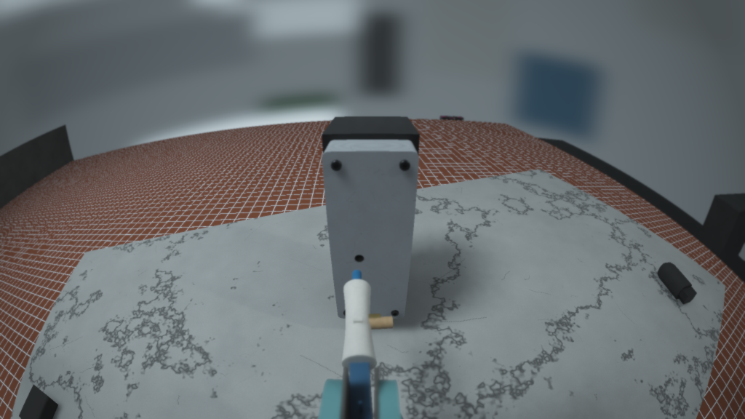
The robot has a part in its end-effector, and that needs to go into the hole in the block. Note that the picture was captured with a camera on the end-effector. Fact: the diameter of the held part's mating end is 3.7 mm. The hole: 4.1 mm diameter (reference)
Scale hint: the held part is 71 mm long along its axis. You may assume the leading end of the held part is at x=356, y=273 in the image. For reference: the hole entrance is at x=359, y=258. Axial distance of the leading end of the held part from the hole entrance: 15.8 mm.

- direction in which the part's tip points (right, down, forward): [-0.06, -0.46, 0.89]
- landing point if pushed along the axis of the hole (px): x=358, y=249
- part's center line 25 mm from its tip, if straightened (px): x=353, y=320

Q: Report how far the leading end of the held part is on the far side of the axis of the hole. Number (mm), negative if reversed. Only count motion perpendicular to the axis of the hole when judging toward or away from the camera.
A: -5.0

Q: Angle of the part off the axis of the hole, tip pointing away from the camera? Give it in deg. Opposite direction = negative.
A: 2

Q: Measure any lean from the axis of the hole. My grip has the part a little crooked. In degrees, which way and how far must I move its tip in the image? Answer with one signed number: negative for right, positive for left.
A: -3°

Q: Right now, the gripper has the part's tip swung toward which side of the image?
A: Left
